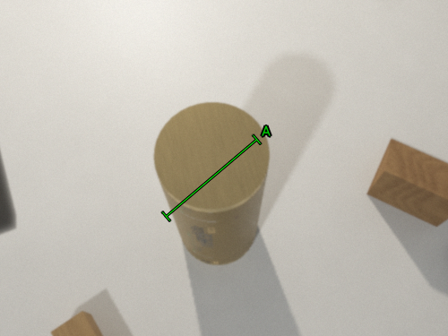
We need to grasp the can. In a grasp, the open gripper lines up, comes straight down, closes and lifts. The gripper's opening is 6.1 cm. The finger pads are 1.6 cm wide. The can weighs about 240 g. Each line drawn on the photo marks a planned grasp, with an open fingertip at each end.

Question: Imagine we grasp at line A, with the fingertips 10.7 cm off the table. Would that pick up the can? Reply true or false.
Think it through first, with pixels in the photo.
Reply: Open fingertips: (166, 216) and (256, 139)
Way in: clear.
The fingers overlap it by 2.7 cm from their tips.
Width at the pads: 5.2 cm
Once gripped, the pads press on it head-on.
Weight: about 240 g
Center of mass: (215, 197), 0.1 cm horizontally from the middle of where it's gripped
The pads can hold that.
Answer: true
